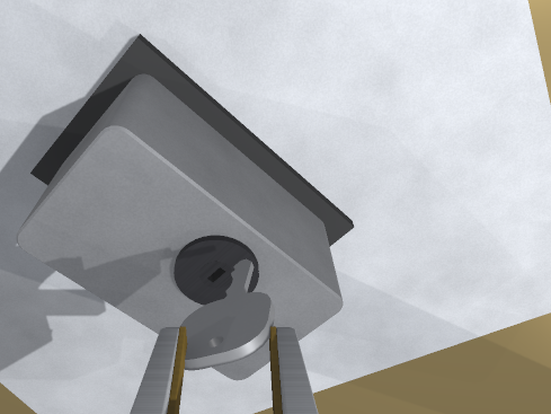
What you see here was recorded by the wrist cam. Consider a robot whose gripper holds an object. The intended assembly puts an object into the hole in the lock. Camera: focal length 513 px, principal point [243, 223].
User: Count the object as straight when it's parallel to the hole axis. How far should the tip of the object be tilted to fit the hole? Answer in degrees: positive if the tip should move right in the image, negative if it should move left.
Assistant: -9°
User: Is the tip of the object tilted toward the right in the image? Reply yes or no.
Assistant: yes
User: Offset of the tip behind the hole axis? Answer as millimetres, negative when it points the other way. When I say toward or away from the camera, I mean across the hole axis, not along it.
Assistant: -18.4
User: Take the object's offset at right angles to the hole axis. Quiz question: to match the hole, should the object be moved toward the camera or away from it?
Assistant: Away from it
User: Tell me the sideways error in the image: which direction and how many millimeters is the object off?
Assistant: Right, 9.3 mm
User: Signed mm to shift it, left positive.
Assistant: 9.3 mm
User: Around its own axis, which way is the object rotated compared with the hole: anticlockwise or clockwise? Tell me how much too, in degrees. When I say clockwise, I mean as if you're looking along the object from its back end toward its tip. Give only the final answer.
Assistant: 25° clockwise
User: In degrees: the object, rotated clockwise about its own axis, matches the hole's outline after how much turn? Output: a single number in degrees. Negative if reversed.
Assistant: -25
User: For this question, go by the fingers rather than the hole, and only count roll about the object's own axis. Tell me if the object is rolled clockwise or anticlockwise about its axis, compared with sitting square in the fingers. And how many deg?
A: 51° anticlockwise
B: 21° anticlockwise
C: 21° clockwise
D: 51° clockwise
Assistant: B
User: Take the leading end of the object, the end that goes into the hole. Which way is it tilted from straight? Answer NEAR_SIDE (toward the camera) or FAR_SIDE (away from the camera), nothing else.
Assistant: FAR_SIDE
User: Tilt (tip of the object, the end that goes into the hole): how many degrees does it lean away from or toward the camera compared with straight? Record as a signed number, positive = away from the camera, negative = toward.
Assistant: 10°
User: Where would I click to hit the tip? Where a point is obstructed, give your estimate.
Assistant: [244, 262]
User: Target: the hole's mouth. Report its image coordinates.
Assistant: [216, 275]
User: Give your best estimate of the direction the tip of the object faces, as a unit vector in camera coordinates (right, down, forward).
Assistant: [0.15, -0.38, 0.91]
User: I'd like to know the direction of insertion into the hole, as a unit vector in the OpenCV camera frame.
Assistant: [0.00, -0.54, 0.84]
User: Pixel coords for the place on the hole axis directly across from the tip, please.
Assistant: [214, 306]
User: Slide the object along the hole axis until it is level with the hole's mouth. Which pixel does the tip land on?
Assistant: [244, 233]
